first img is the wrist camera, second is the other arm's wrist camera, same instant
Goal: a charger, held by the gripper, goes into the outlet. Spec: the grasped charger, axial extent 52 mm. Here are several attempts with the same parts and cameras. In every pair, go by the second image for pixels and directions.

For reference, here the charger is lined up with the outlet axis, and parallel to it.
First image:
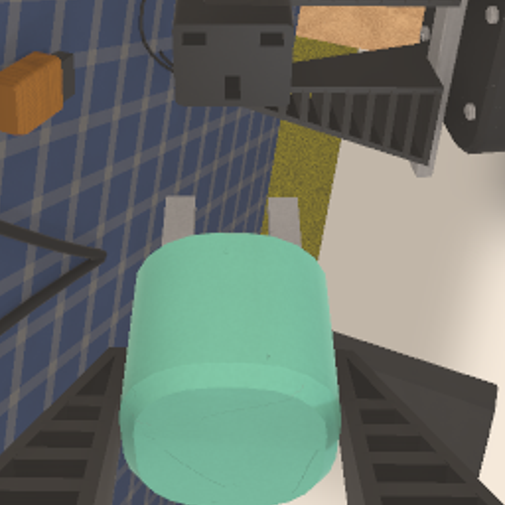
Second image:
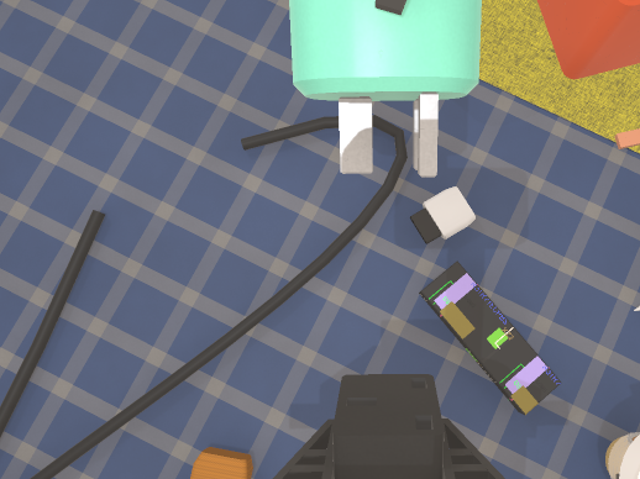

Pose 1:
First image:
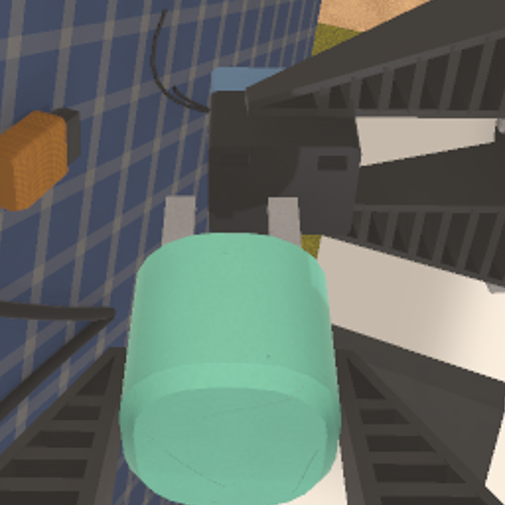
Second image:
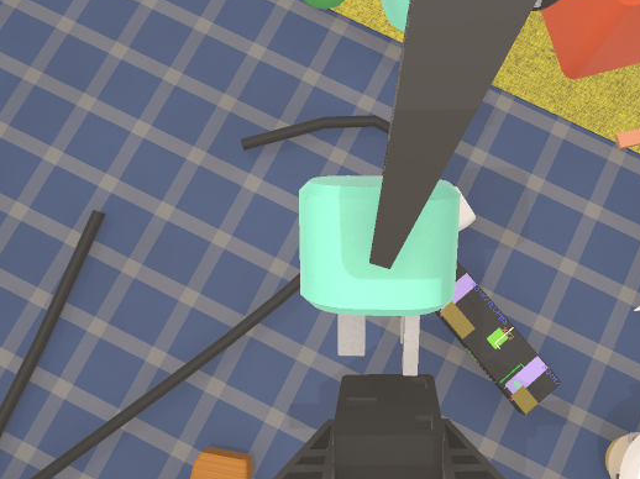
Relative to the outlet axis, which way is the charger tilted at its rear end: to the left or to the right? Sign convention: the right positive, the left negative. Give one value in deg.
2

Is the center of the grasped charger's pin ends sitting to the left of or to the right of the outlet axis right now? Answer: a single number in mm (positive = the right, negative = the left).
-3.2

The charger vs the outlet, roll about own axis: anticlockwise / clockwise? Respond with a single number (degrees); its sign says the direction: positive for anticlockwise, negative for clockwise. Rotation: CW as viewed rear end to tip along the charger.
0

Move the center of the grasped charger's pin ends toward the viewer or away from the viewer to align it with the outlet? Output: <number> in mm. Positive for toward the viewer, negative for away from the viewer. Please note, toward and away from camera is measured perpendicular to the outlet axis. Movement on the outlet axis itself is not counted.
11.6

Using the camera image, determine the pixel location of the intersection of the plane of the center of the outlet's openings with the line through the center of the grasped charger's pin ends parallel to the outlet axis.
(376, 382)

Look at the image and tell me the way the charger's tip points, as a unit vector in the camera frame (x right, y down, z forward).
[-0.02, 0.97, 0.25]

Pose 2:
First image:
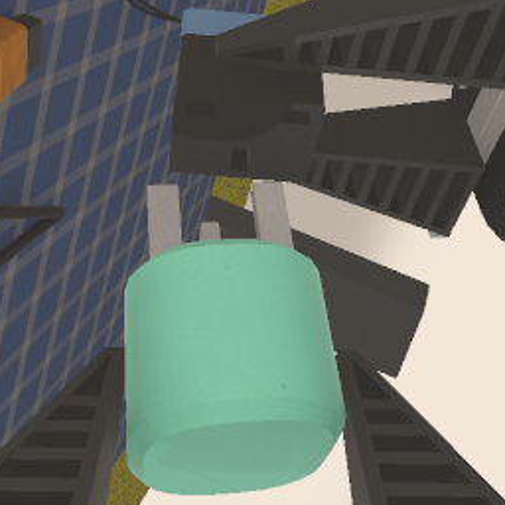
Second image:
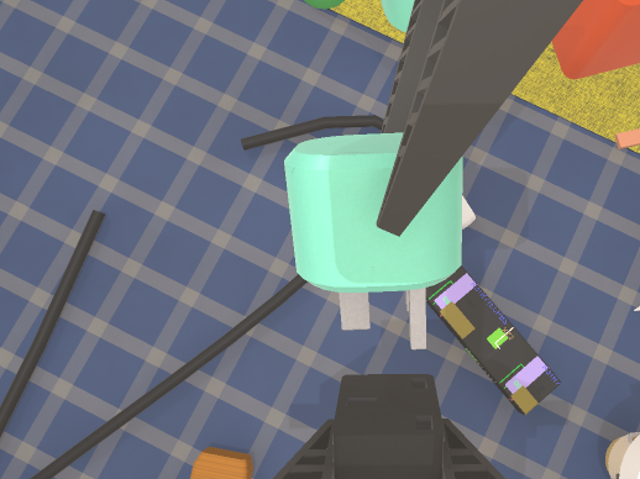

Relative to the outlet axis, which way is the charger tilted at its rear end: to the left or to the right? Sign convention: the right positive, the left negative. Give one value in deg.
-2

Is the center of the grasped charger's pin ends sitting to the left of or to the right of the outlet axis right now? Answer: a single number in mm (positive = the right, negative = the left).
-1.4

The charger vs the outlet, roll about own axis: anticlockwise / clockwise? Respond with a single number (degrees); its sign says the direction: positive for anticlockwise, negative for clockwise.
1

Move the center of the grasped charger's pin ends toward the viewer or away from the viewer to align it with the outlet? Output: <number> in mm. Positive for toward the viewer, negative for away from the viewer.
6.8

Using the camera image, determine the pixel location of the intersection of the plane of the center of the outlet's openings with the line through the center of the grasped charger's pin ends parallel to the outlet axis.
(382, 389)

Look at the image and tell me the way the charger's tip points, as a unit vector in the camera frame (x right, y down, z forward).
[0.04, 0.93, 0.37]

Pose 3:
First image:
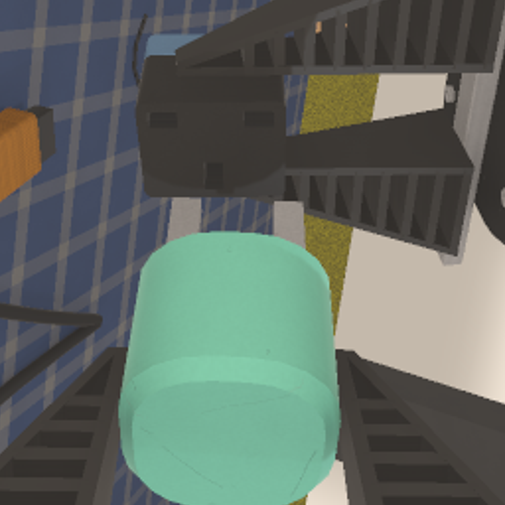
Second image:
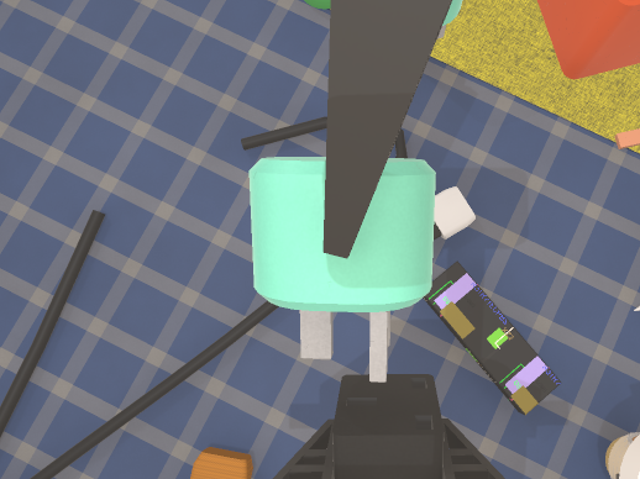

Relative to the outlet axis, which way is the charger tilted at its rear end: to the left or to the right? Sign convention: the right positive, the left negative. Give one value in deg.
1

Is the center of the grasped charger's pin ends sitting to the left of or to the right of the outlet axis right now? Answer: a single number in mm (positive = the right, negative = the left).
-11.5

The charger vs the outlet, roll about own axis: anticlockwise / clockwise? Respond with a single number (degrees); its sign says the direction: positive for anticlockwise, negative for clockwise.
-2

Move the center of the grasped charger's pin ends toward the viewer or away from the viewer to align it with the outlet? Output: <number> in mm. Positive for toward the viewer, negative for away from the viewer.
-5.1

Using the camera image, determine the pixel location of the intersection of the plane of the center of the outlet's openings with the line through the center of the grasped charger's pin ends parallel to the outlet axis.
(346, 411)

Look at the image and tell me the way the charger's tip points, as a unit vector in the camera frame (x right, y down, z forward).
[-0.01, 0.97, 0.23]
